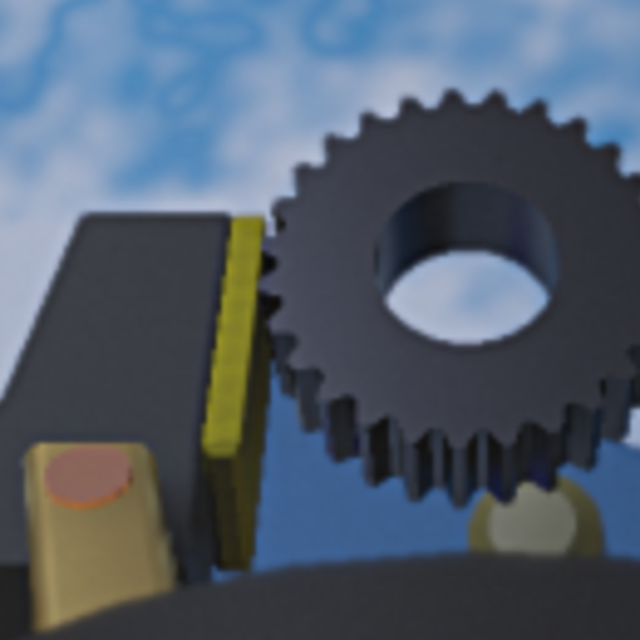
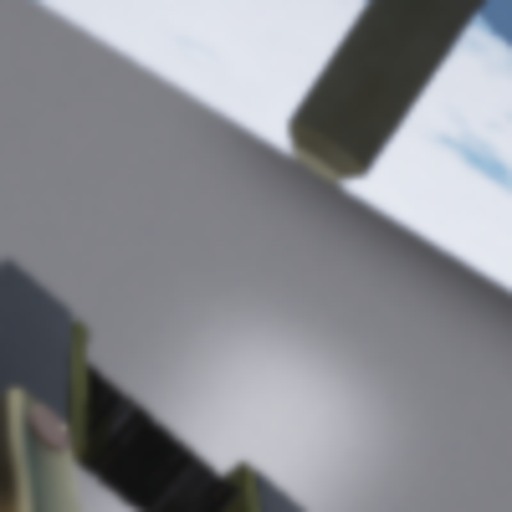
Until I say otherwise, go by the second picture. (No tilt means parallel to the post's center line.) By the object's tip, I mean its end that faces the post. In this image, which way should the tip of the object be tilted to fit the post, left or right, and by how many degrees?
Left, 6 degrees

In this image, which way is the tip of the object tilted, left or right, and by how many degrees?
Right, 6 degrees

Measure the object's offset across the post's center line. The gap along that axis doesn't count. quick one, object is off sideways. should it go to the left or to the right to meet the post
to the left

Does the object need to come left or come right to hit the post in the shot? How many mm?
Left, 1 mm

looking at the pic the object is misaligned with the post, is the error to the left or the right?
to the right

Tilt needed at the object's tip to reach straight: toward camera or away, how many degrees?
Toward, 3°

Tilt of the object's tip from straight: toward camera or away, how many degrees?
Away, 3°

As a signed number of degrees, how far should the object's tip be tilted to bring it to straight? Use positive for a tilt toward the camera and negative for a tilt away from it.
+3°
